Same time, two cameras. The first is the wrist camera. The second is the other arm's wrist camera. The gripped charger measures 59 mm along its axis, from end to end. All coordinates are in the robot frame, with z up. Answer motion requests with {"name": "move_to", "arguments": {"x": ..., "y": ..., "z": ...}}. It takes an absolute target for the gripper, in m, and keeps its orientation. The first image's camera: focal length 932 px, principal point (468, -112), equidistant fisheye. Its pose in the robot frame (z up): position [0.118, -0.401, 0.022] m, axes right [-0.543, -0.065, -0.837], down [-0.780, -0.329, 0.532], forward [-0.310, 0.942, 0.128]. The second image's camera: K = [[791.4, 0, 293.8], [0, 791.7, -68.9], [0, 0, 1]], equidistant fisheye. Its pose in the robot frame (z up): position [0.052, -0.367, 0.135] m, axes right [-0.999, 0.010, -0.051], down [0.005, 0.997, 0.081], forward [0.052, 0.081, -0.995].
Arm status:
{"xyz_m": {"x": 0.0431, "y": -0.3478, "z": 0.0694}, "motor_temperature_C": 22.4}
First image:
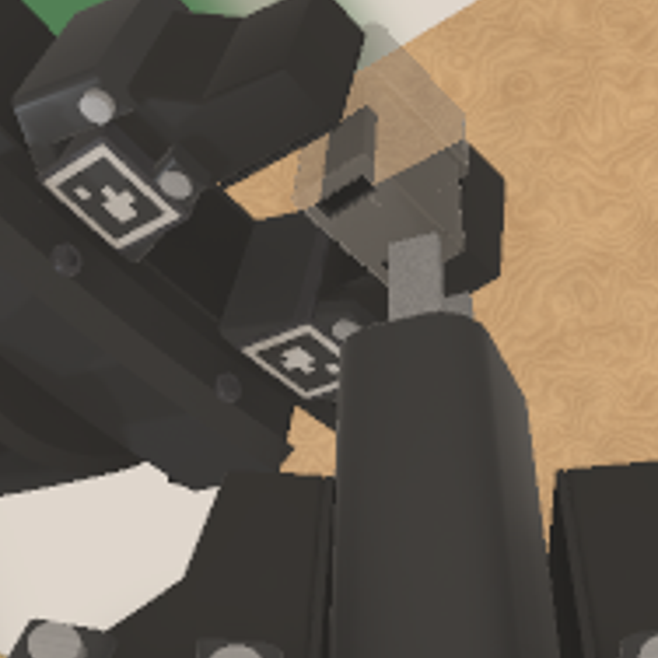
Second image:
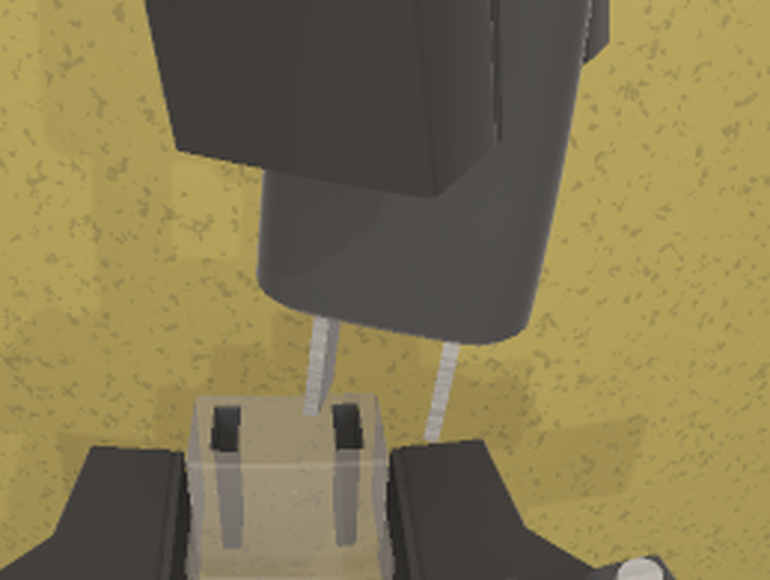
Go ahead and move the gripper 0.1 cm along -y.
{"name": "move_to", "arguments": {"x": 0.0431, "y": -0.3488, "z": 0.0694}}
